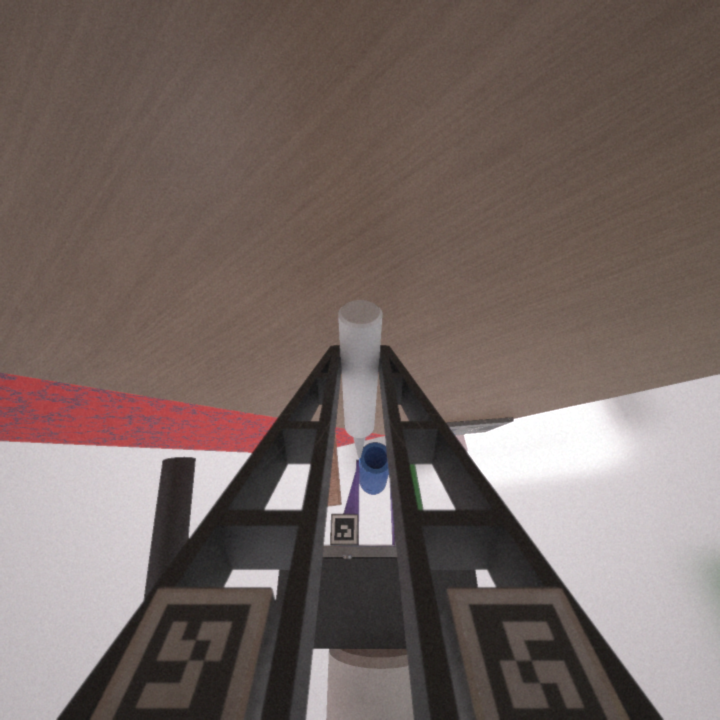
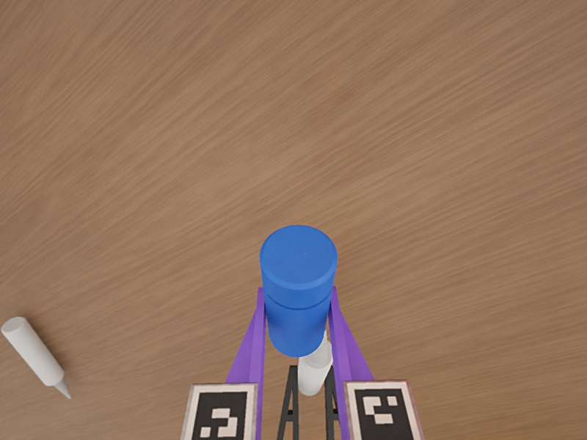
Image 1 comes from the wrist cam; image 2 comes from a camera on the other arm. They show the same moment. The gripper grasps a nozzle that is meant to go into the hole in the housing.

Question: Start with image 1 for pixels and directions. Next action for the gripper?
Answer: Tilt the nozzle's tail end 6° closer to the camera, pivoting on its leading end. Move the nozzle 10.3 mm right. Then slide it straight in.
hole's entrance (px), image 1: (375, 457)
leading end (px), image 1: (359, 456)
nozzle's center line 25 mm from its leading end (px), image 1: (359, 436)
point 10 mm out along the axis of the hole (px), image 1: (376, 451)
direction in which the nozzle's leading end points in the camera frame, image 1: [-0.01, 0.69, 0.73]
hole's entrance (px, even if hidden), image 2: (296, 329)
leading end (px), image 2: (323, 328)
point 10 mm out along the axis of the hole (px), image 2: (296, 339)
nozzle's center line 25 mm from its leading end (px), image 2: (319, 346)
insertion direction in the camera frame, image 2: [0.00, -0.64, -0.77]
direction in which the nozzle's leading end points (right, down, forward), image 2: [0.01, -0.56, -0.83]
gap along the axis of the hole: 0.7 mm
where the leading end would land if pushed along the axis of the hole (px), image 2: (324, 328)
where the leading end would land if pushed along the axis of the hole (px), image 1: (359, 457)
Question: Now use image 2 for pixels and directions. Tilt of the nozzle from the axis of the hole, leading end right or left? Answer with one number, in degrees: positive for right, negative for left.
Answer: 1
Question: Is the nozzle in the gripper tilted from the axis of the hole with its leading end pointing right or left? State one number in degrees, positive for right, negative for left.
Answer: 1
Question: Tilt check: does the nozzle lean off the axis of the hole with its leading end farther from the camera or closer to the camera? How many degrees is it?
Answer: 6° closer
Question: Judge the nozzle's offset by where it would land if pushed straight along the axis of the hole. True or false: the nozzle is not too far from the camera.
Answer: False
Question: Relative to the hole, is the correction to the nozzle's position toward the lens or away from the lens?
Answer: Toward the lens
